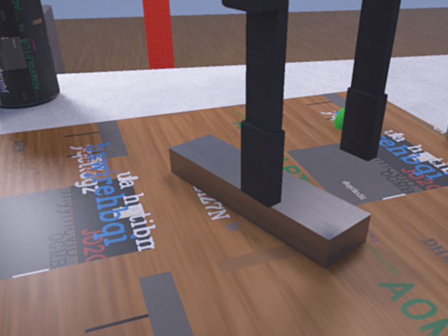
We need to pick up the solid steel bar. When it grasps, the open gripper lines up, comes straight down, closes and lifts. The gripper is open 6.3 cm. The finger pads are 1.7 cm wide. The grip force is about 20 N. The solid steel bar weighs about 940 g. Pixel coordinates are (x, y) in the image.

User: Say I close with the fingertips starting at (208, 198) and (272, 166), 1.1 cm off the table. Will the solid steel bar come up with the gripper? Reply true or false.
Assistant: true
